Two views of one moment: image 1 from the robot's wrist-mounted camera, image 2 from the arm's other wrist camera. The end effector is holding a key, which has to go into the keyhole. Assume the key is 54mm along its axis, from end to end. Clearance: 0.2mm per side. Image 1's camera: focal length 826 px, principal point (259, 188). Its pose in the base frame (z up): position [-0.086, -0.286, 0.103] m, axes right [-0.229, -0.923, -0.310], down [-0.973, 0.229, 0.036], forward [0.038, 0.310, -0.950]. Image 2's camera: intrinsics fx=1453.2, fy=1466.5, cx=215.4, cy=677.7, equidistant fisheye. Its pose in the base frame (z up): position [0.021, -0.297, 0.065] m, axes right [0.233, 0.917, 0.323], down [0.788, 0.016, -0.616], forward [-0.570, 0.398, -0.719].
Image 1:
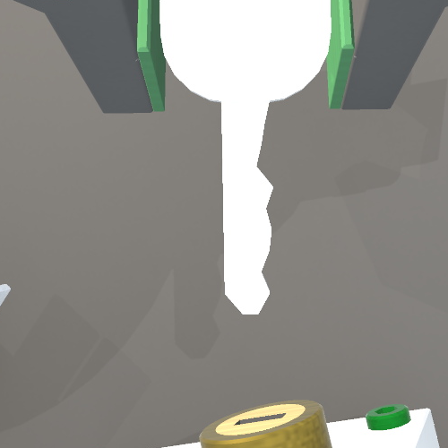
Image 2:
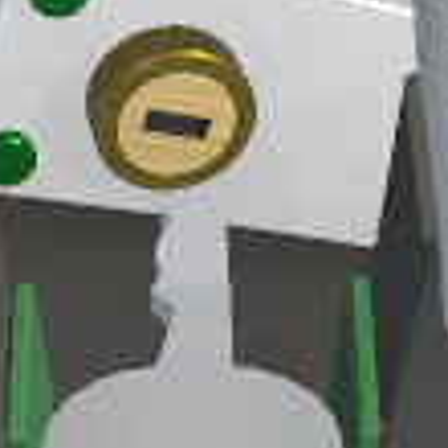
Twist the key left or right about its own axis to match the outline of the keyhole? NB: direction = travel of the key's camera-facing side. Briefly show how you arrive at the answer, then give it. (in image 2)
Across its tip, its midline runs from (177, 199) to (199, 199)
Matched to the keyhole, that would run from (178, 196) to (198, 202)
So it's rolled about 19° left
So: right

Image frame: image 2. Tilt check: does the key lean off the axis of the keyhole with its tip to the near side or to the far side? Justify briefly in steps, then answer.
Tip at (188, 199)
30 mm back along its center line: (191, 381)
If it were straight, that would be at (264, 395)
The difference has a component of 33.6 px to the near side
At about 8.3 px/mm, that's 33.6 / 8.3 = 4.0 mm
Its rear end leans asin(4.0 / 30) = 8° that way, so its tip points to the far side
So: far side

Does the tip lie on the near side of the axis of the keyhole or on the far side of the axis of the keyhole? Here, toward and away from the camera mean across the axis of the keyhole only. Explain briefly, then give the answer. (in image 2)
Image 2: tip at (188, 199), keyhole at (176, 124)
Image 1: tip at (250, 312), keyhole at (260, 419)
Let g be the gap along the axis, d the offset away from image 2's camera, and s the offset to the right in image 2
s ≈ -1.8 mm
In image 2 it looks 7.5 mm out along the axis: 0.56 g + 0.83 d + 0.01 s = 7.5
In image 1 it looks 14.6 mm out along the axis: 0.97 g + 0.22 d - 0.06 s = 14.6
Solving: g = 15.2 mm, d = -1.2 mm
So: near side

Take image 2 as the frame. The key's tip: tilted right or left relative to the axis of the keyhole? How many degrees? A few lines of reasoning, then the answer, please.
Tip at (188, 199)
30 mm back along its center line: (191, 381)
If it were straight, that would be at (264, 395)
The difference has a component of 62.6 px left
At about 11.63 px/mm, that's 62.6 / 11.63 = 5.4 mm
Its rear end leans asin(5.4 / 30) = 10° that way, so its tip points right
So: 10° right
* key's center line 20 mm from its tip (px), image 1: (248, 173)
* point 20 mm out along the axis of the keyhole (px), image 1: (228, 283)
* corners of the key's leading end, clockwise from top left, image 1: (243, 311), (258, 311), (258, 314), (243, 314)
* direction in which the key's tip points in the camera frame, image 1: [0.02, 1.00, 0.03]
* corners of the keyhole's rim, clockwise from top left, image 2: (148, 108), (212, 119), (204, 140), (140, 130)
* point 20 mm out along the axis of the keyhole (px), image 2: (220, 229)
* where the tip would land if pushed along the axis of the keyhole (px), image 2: (157, 121)
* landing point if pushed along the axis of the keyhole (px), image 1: (274, 416)
